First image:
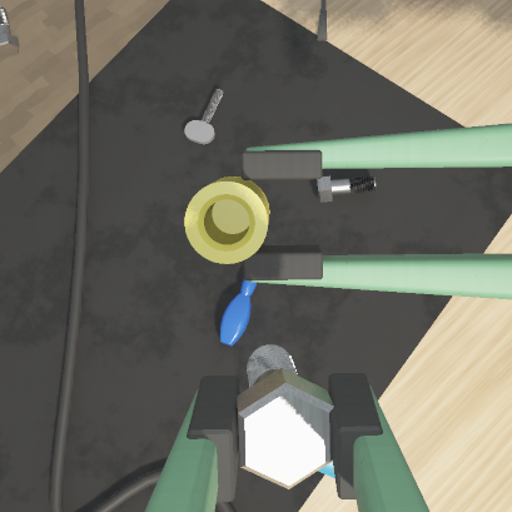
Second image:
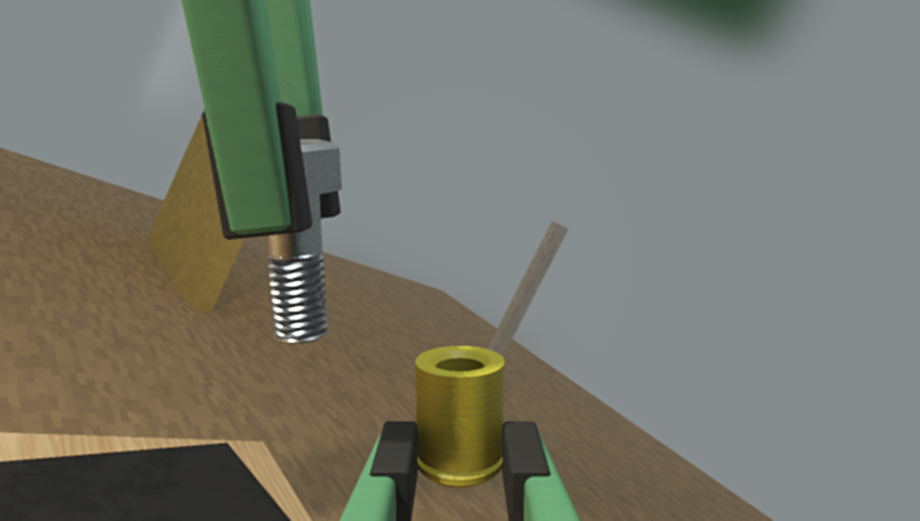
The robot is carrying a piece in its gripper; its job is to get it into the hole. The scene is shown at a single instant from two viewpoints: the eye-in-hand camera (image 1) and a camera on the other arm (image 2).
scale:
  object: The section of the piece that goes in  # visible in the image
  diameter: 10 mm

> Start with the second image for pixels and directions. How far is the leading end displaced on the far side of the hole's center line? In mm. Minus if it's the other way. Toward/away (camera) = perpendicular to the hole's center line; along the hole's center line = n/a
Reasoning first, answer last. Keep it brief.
Leading end at [302, 333], hole at [459, 360]
Gap along the axis ≈ 8.6 mm
Pushed straight in, it lands at [304, 377]
Its miss has a component of 9.3 px closer to the camera
Scale that way ≈ 1.79 px/mm
Offset = 9.3 / 1.79 = 5.2 mm
Final answer: -5.2
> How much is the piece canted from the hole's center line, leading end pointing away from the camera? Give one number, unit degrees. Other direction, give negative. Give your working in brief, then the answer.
If it were straight, the piece would be seen about 73° from end-on
It's seen about 68° from end-on
Its rear end leans 73 - 68 = 5° closer to the camera, so its leading end points farther from the camera
Final answer: 5
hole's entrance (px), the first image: [226, 222]
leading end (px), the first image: [269, 365]
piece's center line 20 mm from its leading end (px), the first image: [278, 402]
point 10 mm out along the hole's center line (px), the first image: [222, 228]
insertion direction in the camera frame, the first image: [-0.01, -0.10, 0.99]
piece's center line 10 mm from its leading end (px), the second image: [298, 283]
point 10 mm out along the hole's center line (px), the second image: [459, 313]
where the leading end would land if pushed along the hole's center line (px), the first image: [270, 352]
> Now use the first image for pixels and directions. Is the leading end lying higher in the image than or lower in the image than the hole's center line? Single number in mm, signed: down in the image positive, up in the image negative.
29.7
